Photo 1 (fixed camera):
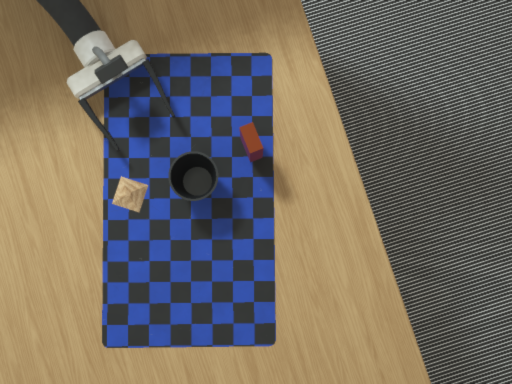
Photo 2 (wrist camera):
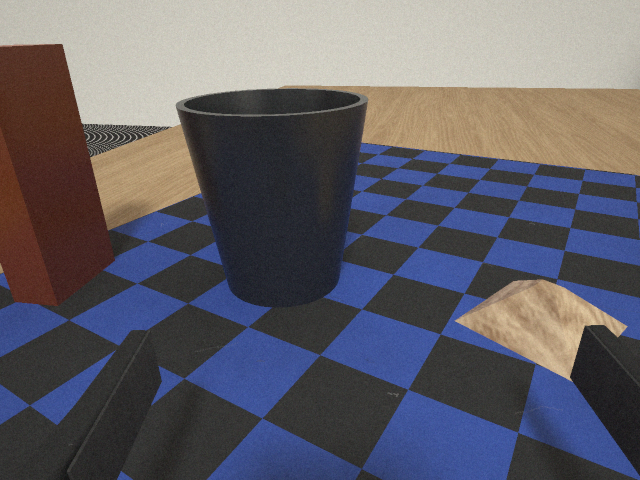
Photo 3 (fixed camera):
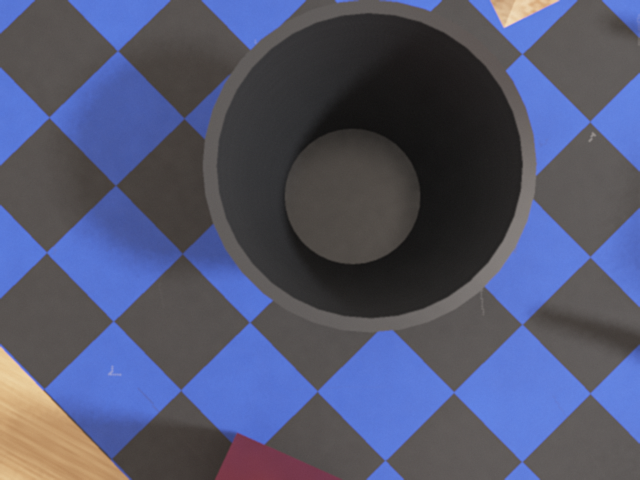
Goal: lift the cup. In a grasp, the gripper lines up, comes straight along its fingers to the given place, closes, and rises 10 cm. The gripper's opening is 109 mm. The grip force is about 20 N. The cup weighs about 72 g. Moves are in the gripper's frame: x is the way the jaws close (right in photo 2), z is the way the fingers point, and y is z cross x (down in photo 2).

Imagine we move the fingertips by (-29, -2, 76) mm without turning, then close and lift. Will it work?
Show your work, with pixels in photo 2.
Open fingertips: (147, 231) and (410, 227)
Their height above the table: 44 mm
Way in: clear.
Between the pads: nothing. They close 2 mm short of it.
Answer: No

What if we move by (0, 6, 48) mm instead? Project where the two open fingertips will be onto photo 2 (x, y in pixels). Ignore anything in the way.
(203, 281) and (504, 277)

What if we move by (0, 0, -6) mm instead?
(147, 372) and (588, 367)
